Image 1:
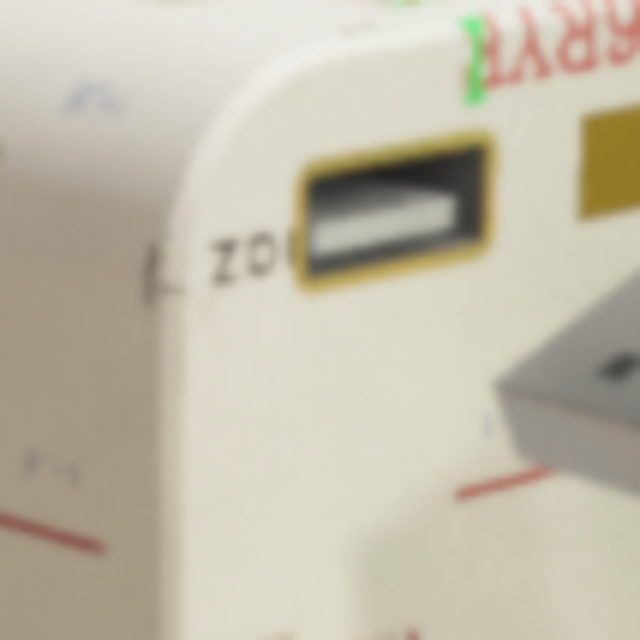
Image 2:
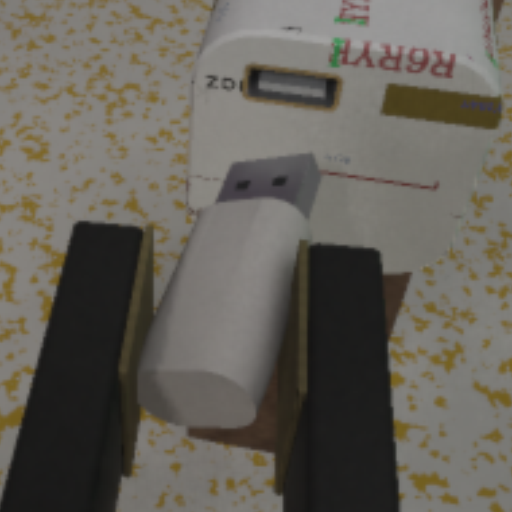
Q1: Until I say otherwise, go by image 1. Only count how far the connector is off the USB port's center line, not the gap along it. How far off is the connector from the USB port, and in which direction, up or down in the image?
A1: 4.5 mm down
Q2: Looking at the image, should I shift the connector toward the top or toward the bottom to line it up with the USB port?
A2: Shift it toward the top of the image.
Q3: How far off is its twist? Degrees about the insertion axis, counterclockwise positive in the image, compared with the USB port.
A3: +25
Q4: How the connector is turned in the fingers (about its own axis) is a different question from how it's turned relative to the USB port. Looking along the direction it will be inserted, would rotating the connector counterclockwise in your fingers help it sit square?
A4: No
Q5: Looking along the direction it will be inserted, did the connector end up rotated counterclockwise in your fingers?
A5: Yes
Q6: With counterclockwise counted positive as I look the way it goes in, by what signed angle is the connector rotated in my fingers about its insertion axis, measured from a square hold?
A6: 25°
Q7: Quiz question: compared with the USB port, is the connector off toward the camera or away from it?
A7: Away from it
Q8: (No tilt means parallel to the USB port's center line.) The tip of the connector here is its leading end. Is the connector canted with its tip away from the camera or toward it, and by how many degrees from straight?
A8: Tip away from the camera, 6°
